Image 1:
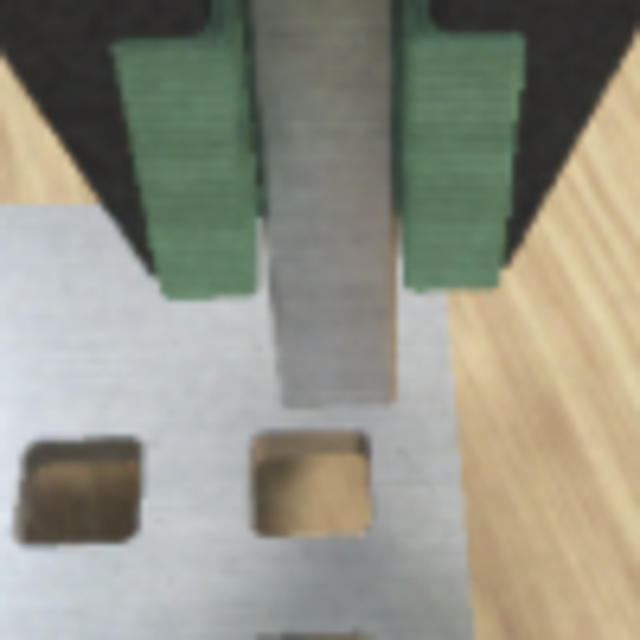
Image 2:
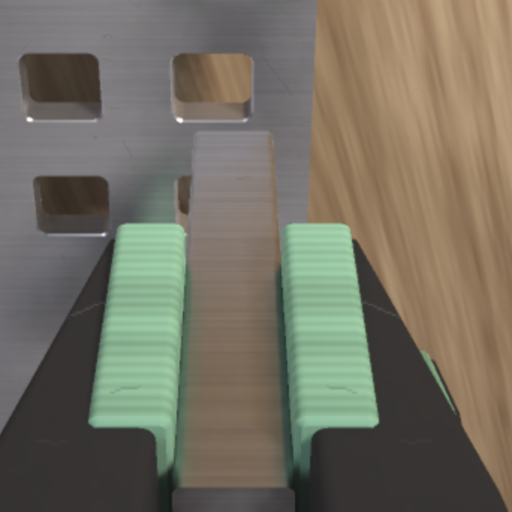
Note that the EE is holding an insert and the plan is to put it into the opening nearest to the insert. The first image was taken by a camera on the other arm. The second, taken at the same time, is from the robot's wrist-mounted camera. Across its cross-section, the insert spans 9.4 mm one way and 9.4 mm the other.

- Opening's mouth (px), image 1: [309, 481]
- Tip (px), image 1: [336, 359]
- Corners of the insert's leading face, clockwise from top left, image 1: [279, 316], [392, 312], [397, 405], [278, 409]
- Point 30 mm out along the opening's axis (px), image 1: [293, 272]
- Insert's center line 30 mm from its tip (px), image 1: [325, 86]
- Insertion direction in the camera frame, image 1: [-0.03, 0.60, 0.80]
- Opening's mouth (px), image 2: [212, 88]
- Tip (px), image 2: [233, 163]
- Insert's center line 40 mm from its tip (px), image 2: [233, 458]
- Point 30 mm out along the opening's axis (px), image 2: [206, 244]
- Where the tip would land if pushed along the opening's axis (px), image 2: [233, 82]
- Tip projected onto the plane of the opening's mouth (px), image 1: [341, 470]
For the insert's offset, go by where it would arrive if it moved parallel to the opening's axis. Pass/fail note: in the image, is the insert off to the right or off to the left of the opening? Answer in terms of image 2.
Off to the right
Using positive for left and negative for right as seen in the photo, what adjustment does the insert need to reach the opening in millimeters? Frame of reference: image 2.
+2.9 mm
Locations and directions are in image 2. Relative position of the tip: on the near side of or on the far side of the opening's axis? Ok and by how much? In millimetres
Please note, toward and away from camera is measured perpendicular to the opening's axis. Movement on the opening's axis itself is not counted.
Near side, 1.1 mm
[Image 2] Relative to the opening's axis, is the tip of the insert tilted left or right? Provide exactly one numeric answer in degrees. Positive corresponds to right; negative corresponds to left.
0
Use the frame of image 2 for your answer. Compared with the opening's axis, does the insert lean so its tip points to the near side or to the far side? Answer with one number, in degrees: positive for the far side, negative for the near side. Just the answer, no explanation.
1
